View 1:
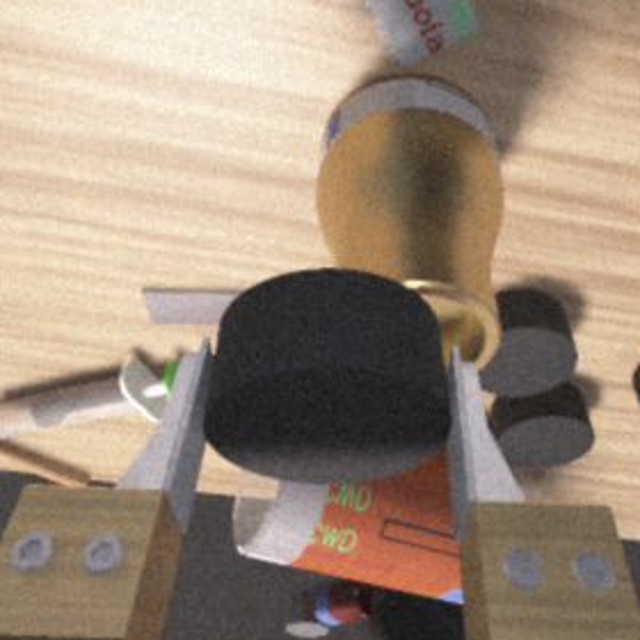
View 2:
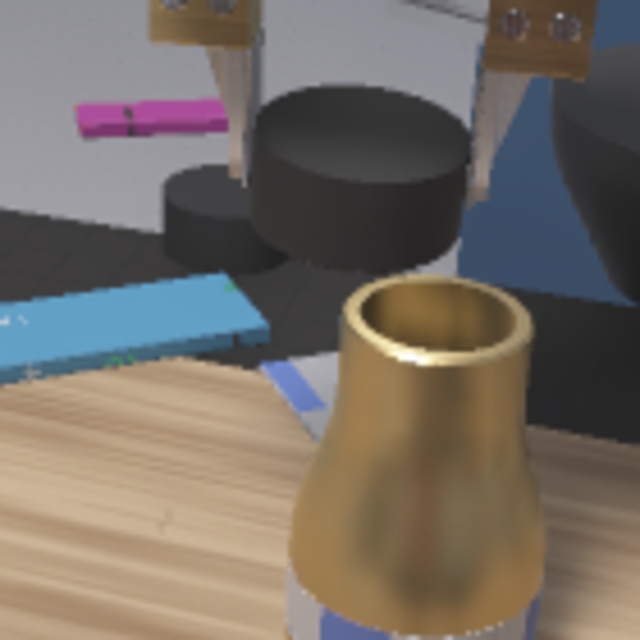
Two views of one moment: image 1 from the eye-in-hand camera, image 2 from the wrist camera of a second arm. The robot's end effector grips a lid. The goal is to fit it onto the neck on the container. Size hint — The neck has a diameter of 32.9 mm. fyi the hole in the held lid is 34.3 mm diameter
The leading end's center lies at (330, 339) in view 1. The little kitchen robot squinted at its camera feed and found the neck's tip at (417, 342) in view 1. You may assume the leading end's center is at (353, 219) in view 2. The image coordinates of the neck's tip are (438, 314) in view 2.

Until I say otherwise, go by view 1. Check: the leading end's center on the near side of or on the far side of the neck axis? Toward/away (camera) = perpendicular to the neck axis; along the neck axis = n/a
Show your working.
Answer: View 1: leading end at (330, 339), neck at (417, 342)
View 2: leading end at (353, 219), neck at (438, 314)
Let g be the gap along the axis, d the offset away from view 1's camera, and s the offset to the right in view 1
s ≈ -15.9 mm
In view 1 it looks -1.2 mm out along the axis: 0.77 g + 0.63 d + 0.05 s = -1.2
In view 2 it looks 15.4 mm out along the axis: 0.89 g - 0.45 d + 0.01 s = 15.4
Solving: g = 10.6 mm, d = -13.6 mm
Answer: near side

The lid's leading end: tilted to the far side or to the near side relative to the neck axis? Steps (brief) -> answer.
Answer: Leading end at (330, 339)
10 mm back along its center line: (329, 391)
If it were straight, that would be at (326, 388)
The difference has a component of 3.1 px to the far side
At about 3.73 px/mm, that's 3.1 / 3.73 = 0.8 mm
Its back end leans asin(0.8 / 10) = 5° that way, so its leading end points to the near side
Answer: near side

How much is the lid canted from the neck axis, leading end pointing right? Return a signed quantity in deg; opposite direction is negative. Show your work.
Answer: Leading end at (330, 339)
10 mm back along its center line: (329, 391)
If it were straight, that would be at (326, 388)
The difference has a component of 2.9 px right
At about 6.29 px/mm, that's 2.9 / 6.29 = 0.5 mm
Its back end leans asin(0.5 / 10) = 3° that way, so its leading end points left
Answer: -3

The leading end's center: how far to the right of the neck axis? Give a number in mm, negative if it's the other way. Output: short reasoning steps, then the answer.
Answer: Leading end at (330, 339), neck at (417, 342)
Gap along the axis ≈ 10.5 mm
Pushed straight on, it lands at (333, 294)
Its miss has a component of 83.9 px left
Scale that way ≈ 5.27 px/mm
Offset = 83.9 / 5.27 = 15.9 mm
Answer: -15.9
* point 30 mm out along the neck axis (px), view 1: (425, 487)
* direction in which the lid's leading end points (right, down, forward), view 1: [-0.03, -0.73, 0.68]
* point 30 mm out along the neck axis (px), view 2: (453, 151)
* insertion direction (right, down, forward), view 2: [-0.04, 0.89, 0.46]
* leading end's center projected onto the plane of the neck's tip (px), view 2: (350, 273)

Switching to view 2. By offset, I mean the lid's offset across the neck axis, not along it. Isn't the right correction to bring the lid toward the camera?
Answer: Yes

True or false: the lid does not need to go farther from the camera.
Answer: True
